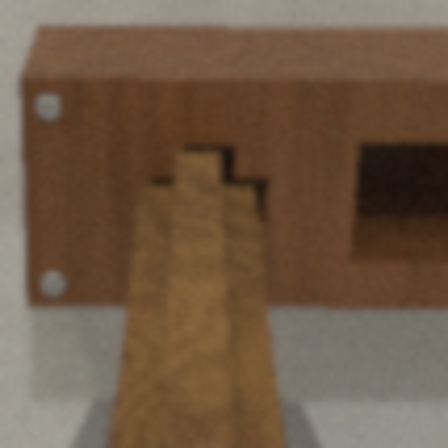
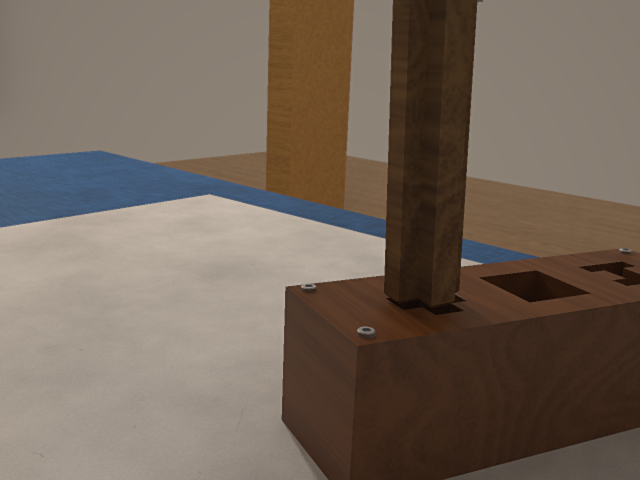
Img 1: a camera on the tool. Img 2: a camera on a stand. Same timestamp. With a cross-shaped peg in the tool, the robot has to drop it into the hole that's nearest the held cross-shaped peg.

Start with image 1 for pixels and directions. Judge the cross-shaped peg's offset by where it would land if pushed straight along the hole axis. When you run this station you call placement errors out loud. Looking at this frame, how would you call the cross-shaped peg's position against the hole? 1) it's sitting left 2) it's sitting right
1
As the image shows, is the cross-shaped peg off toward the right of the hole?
No
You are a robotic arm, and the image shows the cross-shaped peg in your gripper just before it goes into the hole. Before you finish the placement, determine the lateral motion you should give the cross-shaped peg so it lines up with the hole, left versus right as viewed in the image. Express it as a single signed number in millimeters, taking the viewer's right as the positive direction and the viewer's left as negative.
+2.2 mm
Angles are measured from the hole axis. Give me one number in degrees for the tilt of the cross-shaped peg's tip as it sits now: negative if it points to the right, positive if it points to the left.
-2.2°
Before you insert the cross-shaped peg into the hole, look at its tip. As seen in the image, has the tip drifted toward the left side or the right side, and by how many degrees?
The right side, 2.2 degrees
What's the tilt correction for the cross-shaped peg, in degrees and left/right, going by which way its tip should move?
2.2° left
